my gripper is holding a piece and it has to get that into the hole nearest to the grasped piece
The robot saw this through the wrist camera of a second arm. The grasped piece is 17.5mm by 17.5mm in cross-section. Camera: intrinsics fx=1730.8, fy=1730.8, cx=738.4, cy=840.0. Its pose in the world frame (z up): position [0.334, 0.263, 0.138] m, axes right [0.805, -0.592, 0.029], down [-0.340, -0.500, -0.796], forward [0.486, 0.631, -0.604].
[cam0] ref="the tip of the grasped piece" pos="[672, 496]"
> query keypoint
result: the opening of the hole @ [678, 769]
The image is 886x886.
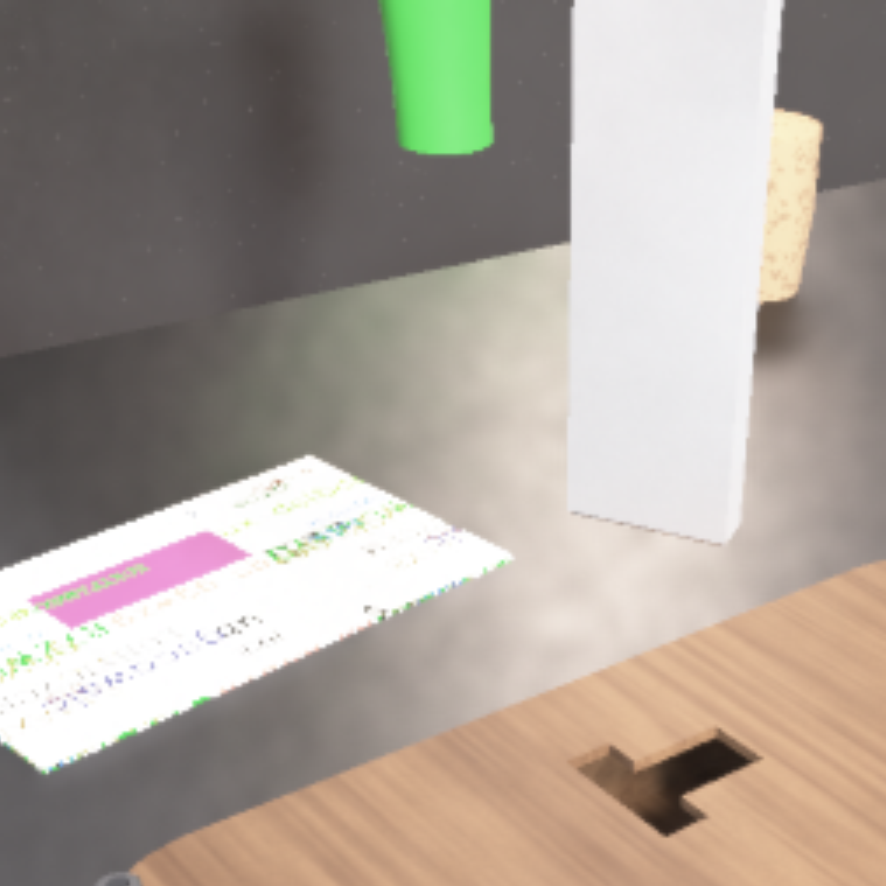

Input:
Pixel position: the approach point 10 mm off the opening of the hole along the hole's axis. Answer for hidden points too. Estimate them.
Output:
[679, 698]
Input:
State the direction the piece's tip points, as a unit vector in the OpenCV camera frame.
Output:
[-0.07, 0.78, 0.62]
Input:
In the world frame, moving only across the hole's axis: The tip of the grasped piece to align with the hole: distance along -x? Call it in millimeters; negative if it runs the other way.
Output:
+1.5
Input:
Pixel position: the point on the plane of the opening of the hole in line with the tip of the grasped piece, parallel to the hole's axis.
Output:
[671, 751]
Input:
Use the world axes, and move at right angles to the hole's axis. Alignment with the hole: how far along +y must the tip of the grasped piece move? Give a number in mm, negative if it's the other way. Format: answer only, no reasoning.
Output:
-3.6
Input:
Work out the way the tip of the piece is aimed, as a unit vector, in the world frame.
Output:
[-0.03, 0.04, -1.00]
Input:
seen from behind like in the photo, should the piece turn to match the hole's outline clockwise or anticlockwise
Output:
clockwise
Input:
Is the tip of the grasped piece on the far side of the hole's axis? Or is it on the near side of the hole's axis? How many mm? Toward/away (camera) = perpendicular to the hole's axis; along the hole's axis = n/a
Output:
3.8 mm to the far side
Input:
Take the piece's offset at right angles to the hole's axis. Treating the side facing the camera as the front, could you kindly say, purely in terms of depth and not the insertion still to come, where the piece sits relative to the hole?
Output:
Behind it
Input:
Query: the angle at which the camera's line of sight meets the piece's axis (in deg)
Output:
63
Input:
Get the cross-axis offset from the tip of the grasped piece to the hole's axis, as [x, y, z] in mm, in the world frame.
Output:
[-1.5, -3.6, 0.0]
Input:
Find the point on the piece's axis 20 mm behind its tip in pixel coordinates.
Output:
[682, 317]
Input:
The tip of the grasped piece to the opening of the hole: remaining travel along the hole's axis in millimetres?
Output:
33.3 mm
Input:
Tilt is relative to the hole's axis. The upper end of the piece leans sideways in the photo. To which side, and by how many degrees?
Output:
Right, 3°
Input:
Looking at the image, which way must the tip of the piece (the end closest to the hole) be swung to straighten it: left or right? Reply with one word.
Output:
right
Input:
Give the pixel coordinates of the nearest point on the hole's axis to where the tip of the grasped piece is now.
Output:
[680, 512]
